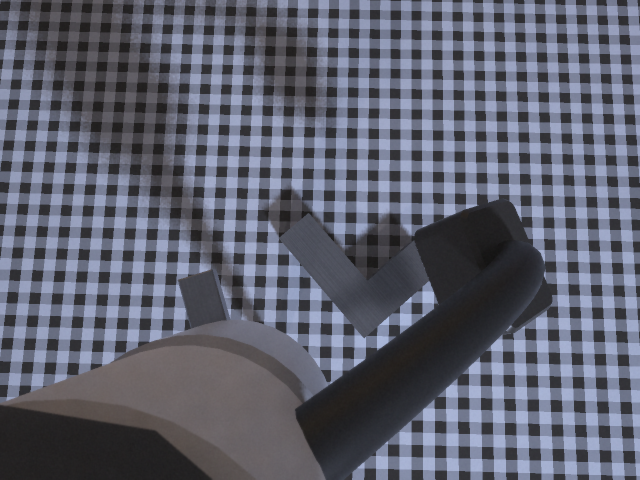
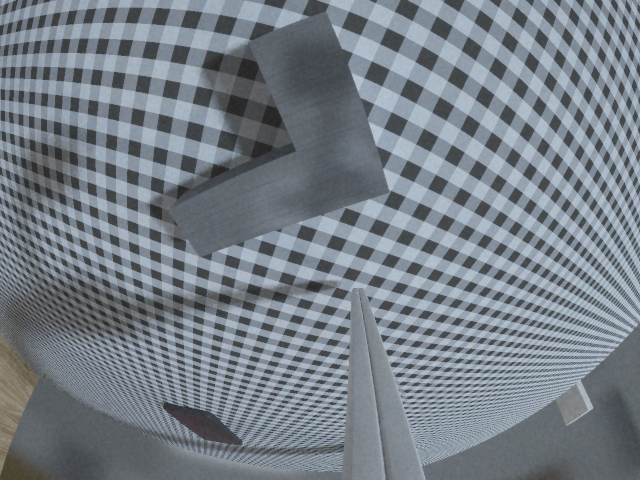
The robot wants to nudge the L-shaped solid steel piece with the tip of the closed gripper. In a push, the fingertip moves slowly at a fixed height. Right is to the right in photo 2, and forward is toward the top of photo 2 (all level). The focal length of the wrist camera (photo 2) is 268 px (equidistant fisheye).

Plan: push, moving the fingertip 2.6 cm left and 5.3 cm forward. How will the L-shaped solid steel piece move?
It slides along with almost no turn.
